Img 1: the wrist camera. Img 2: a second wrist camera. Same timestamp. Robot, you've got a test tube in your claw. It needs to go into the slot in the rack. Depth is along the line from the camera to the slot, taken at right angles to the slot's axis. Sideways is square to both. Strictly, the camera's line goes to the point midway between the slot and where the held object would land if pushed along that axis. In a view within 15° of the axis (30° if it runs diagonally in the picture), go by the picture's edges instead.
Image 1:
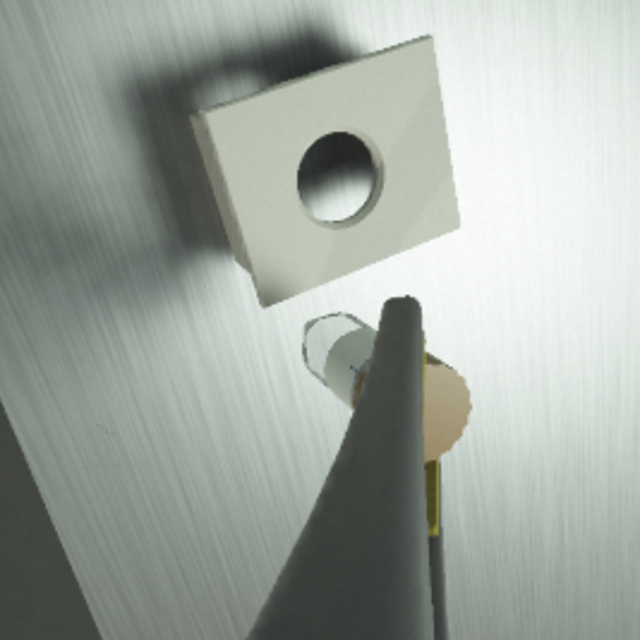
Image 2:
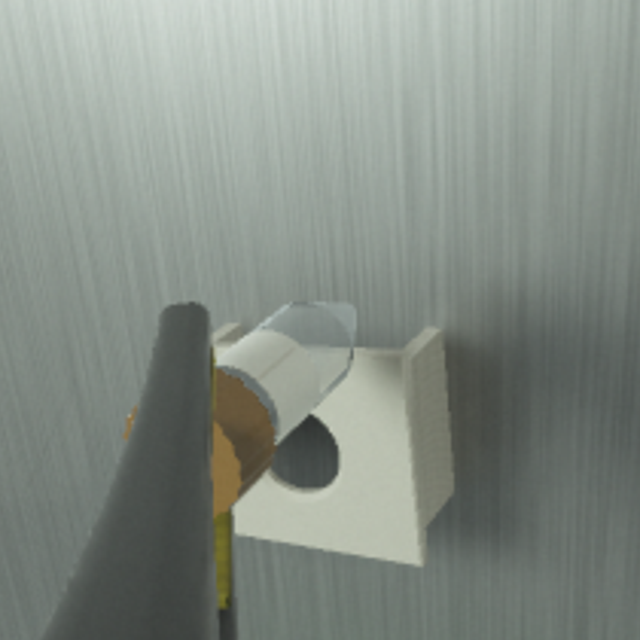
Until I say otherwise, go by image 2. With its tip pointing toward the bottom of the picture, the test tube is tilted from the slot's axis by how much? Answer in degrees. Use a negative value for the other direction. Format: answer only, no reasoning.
-1

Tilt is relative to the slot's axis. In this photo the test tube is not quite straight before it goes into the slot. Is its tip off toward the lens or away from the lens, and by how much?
Toward the lens, 2°

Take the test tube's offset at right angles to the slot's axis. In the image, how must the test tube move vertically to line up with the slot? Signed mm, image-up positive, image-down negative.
-11.2 mm

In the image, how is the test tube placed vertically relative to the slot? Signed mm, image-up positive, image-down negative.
+11.2 mm

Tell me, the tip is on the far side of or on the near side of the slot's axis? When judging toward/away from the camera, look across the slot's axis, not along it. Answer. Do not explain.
near side

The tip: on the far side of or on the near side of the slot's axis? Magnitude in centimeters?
2.74 cm to the near side
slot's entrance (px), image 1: (340, 179)
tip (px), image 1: (311, 327)
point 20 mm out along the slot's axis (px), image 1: (388, 200)
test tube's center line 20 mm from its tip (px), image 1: (352, 360)
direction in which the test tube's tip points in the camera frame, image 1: [-0.42, -0.40, 0.82]
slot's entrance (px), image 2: (292, 453)
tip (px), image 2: (346, 313)
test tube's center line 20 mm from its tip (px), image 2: (284, 368)
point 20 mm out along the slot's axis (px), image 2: (233, 508)
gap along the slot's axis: 0.11 cm
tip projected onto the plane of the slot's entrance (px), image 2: (349, 311)
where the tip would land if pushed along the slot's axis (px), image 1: (309, 326)

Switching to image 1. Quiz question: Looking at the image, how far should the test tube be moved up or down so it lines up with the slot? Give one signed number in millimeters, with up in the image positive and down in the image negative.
+28.7 mm

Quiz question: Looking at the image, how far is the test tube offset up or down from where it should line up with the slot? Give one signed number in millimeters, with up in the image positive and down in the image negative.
-28.7 mm
